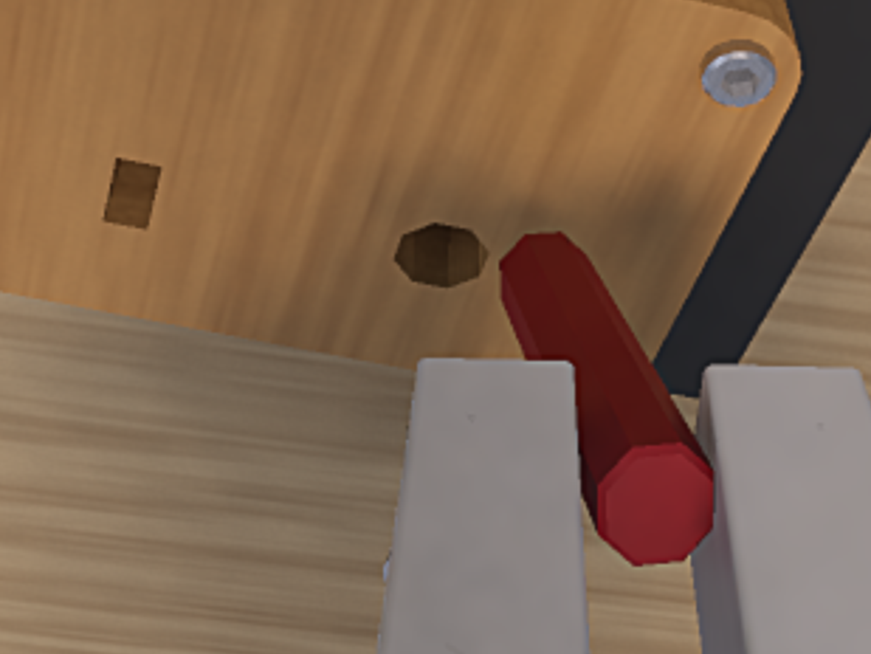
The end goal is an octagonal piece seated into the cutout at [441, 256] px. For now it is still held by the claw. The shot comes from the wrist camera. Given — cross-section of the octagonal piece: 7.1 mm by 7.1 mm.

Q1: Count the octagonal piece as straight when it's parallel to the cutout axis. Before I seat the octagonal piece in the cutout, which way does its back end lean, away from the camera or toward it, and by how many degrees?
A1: Toward the camera, by 28 degrees.
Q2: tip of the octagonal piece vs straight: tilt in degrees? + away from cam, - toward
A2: +28°
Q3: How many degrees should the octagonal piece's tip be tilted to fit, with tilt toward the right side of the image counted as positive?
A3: 9°
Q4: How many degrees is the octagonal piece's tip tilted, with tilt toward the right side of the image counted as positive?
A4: -9°
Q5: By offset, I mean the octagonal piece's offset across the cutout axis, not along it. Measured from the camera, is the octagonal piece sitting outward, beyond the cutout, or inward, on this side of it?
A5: Inward
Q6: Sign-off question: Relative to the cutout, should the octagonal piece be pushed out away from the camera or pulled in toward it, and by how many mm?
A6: Out away from the camera, 8 mm
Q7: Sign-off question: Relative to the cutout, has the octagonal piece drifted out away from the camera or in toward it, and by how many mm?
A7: In toward the camera, 8 mm
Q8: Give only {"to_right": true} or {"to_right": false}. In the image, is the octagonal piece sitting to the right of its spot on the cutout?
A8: {"to_right": true}
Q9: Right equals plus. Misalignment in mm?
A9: 8 mm
